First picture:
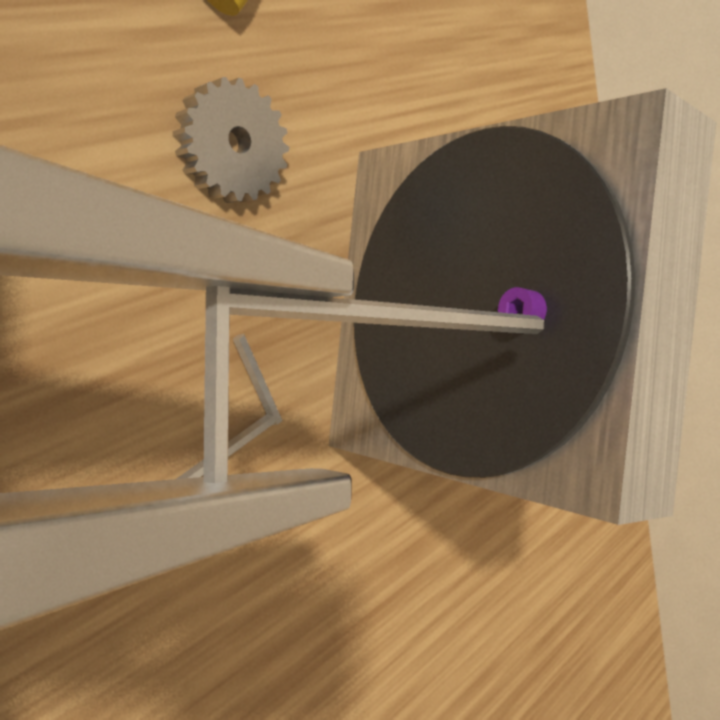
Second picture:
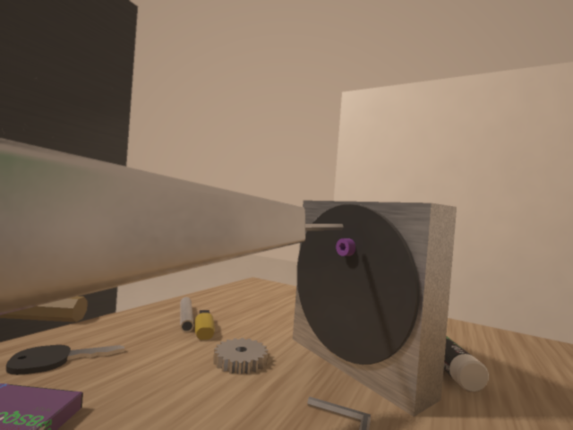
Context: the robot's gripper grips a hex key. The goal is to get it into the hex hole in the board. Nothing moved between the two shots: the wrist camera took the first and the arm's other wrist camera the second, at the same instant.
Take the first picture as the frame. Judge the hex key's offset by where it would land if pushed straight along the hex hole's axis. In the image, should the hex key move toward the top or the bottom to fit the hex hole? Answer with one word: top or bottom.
top

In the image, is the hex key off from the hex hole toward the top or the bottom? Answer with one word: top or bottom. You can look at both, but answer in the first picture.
bottom

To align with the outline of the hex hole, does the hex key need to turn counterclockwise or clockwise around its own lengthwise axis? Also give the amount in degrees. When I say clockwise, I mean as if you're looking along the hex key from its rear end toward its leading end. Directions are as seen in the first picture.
clockwise, 4.9 deg

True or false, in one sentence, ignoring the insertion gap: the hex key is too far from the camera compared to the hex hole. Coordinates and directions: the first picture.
False, it is not too far from the camera.

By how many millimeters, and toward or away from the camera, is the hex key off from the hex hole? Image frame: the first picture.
12.6 mm toward the camera.

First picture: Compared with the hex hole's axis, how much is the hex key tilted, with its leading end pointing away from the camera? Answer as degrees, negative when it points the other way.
-1.8

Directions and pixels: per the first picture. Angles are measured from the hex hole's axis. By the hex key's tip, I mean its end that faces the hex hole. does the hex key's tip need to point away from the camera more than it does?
yes

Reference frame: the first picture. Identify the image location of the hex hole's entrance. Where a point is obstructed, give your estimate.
(514, 308)

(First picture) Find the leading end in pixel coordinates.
(537, 325)

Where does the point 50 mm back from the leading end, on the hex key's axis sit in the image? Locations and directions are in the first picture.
(364, 311)

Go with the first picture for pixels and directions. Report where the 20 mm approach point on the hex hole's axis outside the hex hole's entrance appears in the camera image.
(460, 297)

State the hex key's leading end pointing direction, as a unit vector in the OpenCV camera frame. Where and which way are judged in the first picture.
[0.77, 0.02, 0.63]

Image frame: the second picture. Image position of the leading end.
(341, 226)

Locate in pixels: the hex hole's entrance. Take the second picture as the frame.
(342, 247)

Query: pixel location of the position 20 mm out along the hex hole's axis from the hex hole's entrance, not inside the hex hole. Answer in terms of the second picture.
(317, 247)

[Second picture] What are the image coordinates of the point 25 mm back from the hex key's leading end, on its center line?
(308, 227)

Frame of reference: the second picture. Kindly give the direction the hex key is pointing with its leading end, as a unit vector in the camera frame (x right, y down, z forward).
[0.77, 0.02, 0.63]

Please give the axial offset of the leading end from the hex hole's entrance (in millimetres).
7.1 mm

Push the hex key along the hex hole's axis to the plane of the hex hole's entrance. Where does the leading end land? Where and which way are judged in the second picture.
(349, 227)

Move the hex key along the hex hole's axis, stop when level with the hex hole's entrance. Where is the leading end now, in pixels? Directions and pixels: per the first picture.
(555, 328)
